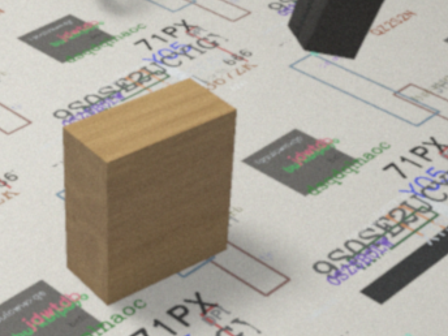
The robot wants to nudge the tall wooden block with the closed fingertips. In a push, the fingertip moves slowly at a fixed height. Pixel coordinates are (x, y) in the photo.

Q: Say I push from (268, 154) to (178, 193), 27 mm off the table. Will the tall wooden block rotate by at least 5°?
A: No.
